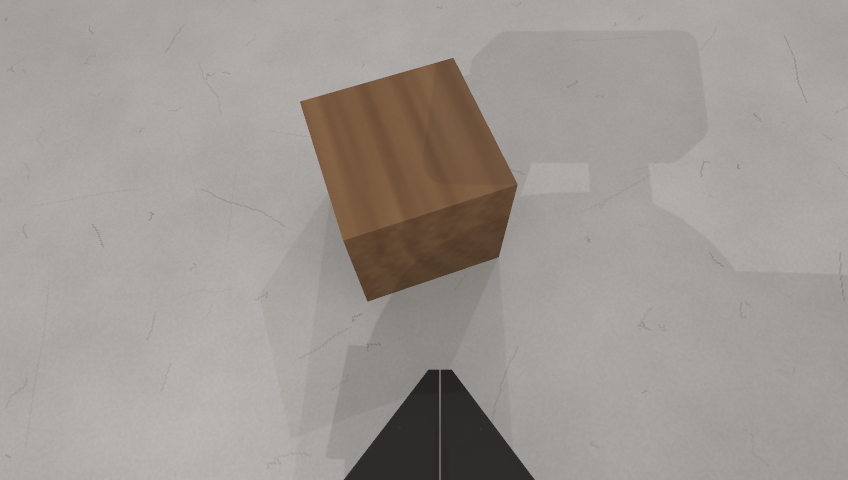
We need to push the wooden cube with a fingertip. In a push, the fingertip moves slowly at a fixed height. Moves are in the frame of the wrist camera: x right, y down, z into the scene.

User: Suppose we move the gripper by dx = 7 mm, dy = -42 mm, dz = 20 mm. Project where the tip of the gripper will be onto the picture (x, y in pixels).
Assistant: (463, 219)

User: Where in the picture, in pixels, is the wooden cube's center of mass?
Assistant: (408, 186)

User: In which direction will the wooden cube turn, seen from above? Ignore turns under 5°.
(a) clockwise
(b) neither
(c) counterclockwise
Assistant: c

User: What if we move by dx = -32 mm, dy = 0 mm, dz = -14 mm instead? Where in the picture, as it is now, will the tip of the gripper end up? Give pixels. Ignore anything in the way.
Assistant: (281, 422)

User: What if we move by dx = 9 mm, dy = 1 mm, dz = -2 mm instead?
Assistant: (480, 409)
